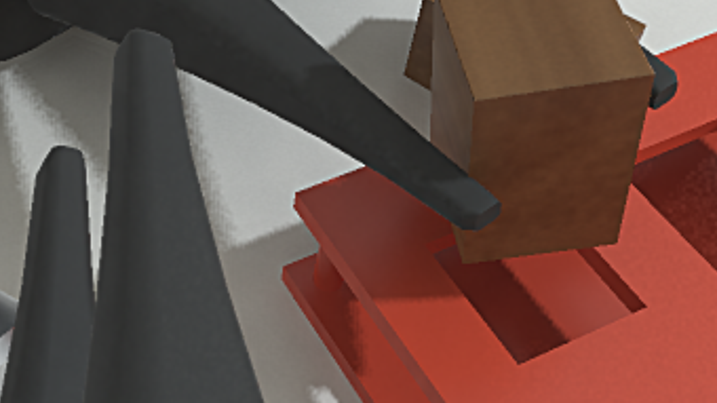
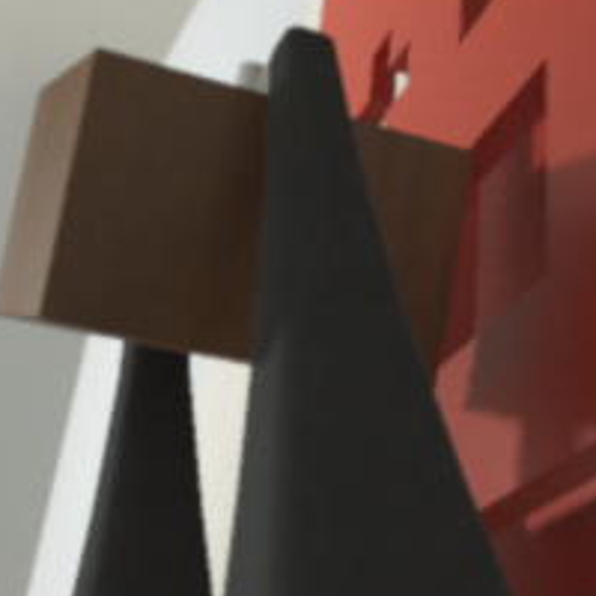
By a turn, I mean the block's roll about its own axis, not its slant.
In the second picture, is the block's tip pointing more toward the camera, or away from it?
away
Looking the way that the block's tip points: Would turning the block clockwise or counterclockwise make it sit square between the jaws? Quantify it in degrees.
counterclockwise, 30°
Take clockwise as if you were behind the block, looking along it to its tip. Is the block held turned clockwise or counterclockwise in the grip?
clockwise
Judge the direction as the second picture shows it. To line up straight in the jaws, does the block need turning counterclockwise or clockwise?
counterclockwise
